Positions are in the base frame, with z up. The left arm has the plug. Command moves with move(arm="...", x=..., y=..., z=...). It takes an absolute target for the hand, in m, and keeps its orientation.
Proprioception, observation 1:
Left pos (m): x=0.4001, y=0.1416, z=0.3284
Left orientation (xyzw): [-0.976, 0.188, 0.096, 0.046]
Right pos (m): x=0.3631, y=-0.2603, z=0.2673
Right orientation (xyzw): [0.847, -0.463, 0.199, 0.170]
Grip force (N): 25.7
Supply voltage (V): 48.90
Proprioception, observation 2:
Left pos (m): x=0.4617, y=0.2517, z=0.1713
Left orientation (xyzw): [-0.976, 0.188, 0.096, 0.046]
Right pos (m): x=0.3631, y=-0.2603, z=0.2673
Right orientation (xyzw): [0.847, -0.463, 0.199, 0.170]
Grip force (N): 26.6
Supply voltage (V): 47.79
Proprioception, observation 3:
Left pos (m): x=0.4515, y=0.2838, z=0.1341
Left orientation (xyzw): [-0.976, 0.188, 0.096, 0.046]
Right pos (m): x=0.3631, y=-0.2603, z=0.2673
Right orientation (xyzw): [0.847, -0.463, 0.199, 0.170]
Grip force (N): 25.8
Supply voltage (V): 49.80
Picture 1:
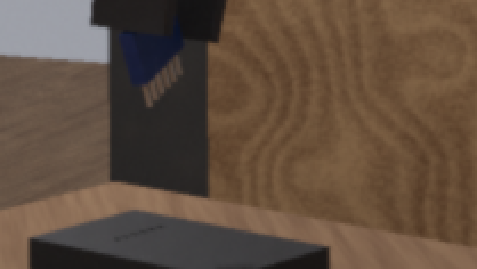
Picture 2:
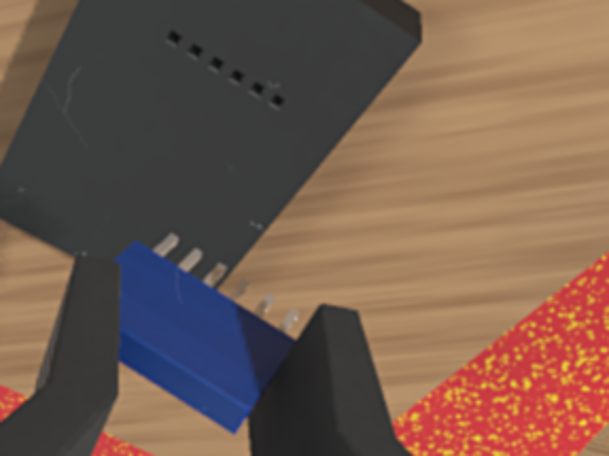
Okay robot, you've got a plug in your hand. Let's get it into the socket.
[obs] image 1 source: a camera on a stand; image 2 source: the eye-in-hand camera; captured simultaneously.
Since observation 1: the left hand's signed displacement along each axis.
x=0.0514, y=0.1422, z=-0.1943

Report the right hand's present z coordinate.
0.2673 m

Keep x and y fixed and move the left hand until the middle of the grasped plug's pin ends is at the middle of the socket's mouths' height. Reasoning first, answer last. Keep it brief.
Now at x=0.4515, y=0.2838, z=0.1341
Move by x=0.0000, y=0.0000, z=-0.0372
x: 0.4515 + 0.0000 = 0.4515
y: 0.2838 + 0.0000 = 0.2838
z: 0.1341 - 0.0372 = 0.0969
Final answer: move(arm="left", x=0.4515, y=0.2838, z=0.0969)

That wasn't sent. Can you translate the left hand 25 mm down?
move(arm="left", x=0.4515, y=0.2838, z=0.1091)
